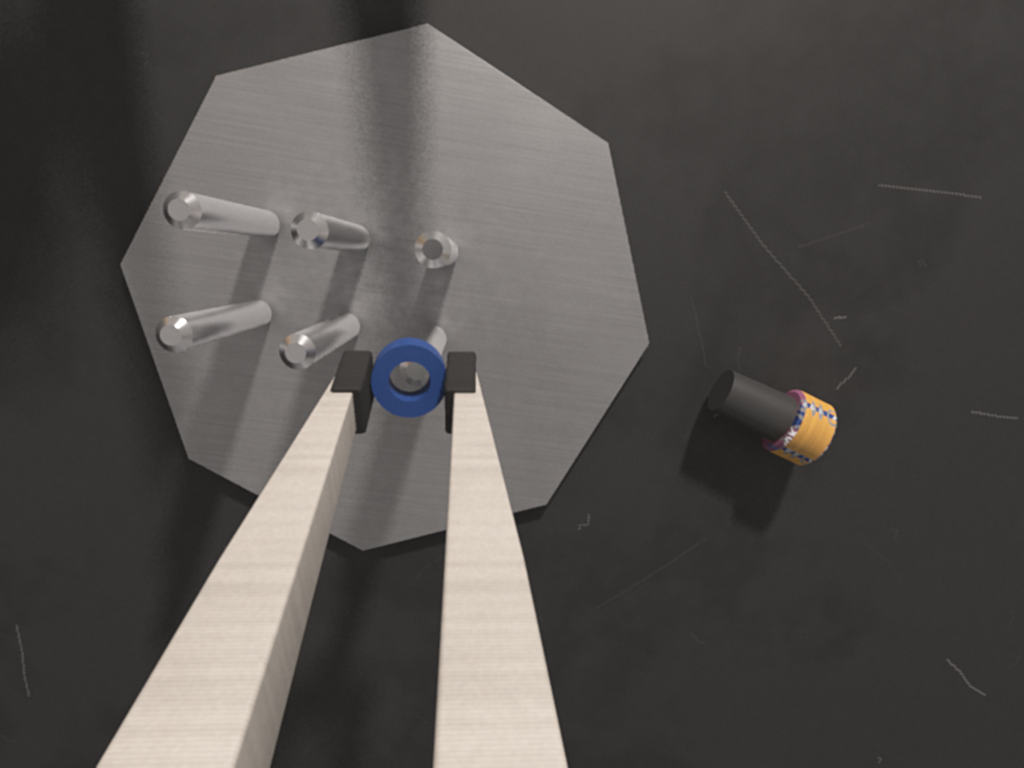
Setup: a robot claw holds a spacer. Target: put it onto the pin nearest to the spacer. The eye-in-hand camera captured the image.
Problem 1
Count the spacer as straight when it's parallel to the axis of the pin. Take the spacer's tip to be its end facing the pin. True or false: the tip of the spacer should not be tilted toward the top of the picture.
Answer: True
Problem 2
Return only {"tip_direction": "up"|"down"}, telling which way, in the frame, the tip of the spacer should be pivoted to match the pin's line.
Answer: {"tip_direction": "down"}
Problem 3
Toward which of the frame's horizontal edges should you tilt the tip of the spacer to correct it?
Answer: Toward the bottom edge
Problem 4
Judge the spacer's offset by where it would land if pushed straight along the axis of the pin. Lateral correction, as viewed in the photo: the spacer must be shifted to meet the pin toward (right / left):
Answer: Right
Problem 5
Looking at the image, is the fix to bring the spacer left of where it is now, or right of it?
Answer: The fix is to bring it right.
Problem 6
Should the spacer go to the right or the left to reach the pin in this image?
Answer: The right
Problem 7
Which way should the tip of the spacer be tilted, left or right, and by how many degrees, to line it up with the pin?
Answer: Right, 5 degrees
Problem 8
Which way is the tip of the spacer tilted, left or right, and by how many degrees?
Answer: Left, 5 degrees
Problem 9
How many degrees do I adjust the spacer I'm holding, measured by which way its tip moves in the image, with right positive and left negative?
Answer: 5°
